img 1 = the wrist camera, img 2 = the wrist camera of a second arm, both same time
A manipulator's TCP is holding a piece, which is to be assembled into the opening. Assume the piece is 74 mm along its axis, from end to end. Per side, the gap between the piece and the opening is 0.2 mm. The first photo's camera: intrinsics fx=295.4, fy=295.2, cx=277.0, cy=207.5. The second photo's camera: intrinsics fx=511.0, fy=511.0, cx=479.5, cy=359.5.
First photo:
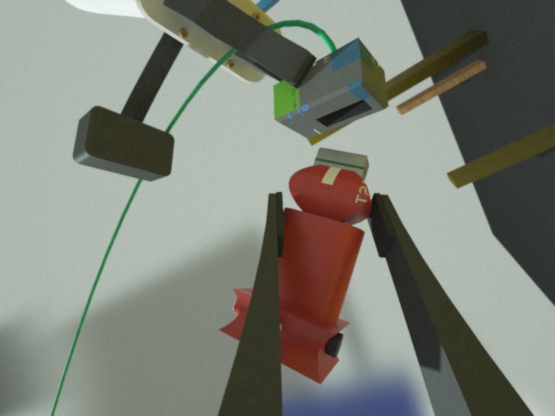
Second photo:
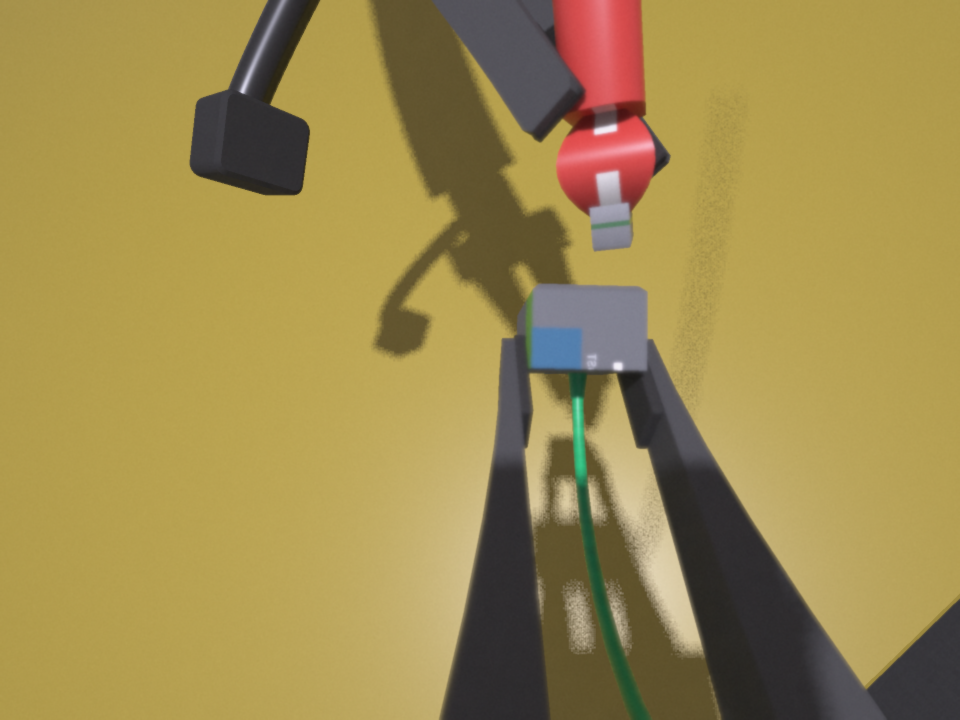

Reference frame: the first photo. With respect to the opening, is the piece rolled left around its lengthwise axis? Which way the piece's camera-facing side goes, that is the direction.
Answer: no
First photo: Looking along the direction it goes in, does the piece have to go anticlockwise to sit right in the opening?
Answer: Yes
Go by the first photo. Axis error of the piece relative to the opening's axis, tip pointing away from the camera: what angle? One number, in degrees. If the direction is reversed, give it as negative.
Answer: 0
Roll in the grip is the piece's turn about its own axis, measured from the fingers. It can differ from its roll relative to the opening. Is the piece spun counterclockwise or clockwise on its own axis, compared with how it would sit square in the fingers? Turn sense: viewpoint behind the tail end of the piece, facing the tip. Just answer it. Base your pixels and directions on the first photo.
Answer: counterclockwise
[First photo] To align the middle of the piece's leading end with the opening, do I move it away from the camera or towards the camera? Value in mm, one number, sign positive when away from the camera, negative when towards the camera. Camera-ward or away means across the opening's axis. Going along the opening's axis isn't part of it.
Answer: -8.2
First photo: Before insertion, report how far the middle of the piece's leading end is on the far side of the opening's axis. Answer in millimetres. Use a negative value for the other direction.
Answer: 8.2
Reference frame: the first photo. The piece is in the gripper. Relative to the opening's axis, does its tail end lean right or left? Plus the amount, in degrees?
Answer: left, 21 degrees
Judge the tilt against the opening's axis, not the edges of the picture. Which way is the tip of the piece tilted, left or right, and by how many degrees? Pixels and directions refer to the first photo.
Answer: Right, 21 degrees
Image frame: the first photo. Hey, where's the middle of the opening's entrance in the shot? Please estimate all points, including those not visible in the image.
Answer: (343, 114)
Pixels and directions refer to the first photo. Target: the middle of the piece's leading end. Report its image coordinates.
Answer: (344, 155)
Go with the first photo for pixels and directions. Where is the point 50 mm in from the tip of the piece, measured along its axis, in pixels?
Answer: (303, 280)
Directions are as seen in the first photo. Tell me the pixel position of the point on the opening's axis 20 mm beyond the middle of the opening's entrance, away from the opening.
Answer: (347, 165)
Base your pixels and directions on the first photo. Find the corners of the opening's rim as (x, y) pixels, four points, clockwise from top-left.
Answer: (315, 119), (363, 99), (373, 108), (326, 127)
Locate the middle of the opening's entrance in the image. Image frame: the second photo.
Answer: (578, 303)
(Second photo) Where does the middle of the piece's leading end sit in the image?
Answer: (614, 245)
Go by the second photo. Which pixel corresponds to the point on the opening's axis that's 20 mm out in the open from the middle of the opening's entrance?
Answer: (579, 218)
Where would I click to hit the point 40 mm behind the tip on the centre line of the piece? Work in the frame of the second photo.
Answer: (601, 44)
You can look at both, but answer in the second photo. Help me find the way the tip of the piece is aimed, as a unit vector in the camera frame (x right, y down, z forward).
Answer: [0.14, 0.95, 0.27]
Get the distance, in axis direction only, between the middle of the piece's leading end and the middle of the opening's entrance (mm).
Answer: 12.6 mm
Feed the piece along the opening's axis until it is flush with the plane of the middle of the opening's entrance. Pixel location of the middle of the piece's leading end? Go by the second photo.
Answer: (614, 301)
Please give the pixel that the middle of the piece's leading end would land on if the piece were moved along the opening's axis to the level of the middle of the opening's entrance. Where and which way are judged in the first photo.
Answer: (342, 125)
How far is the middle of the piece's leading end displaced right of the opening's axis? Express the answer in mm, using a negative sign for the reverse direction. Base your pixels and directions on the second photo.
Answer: 7.8
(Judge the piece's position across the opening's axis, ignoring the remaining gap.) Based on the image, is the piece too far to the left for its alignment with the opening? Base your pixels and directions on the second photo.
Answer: No
